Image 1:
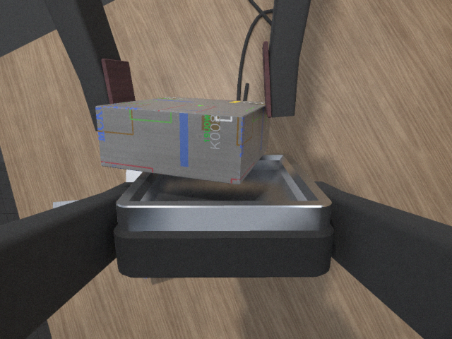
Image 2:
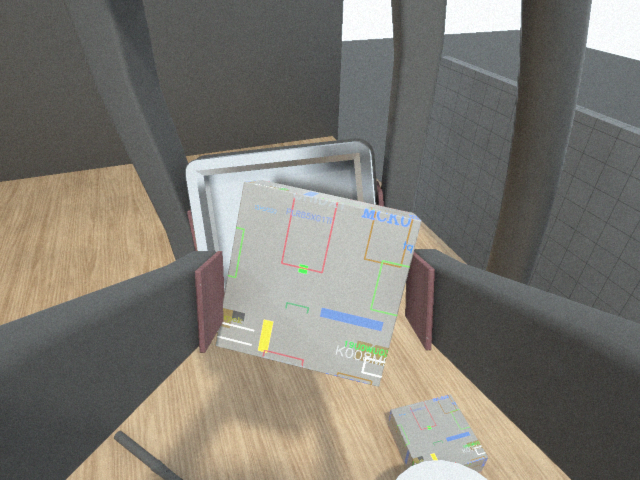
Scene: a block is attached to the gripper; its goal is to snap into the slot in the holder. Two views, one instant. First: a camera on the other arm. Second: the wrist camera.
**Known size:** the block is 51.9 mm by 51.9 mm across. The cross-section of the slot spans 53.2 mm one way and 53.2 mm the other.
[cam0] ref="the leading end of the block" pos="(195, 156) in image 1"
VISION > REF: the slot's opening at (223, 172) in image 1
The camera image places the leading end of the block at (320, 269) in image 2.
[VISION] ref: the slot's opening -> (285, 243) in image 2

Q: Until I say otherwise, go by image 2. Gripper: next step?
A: Turn the block 18° counterclockwise, as seen from its back end. Shift the block 13 mm left and 8 mm up in the image. Then guide it straight in.
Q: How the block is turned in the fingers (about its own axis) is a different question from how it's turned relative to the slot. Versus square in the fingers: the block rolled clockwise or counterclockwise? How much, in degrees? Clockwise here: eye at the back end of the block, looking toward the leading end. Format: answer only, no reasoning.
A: clockwise, 12°
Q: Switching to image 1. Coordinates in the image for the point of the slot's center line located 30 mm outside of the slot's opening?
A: (223, 93)
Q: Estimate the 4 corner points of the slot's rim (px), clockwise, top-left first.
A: (168, 156), (279, 156), (310, 198), (137, 198)
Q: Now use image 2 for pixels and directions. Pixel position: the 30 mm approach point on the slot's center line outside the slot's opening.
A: (269, 263)
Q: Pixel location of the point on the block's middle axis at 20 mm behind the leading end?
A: (313, 285)
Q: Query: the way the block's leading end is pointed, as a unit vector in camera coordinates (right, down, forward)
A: [0.11, -0.16, 0.98]
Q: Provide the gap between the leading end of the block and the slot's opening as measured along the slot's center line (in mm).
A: 4 mm
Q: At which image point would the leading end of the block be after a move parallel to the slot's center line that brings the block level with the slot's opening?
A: (321, 267)
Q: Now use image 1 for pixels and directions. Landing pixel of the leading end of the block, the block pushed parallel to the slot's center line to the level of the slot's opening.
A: (195, 166)
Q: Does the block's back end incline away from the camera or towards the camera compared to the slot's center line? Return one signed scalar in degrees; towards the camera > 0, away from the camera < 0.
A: 1
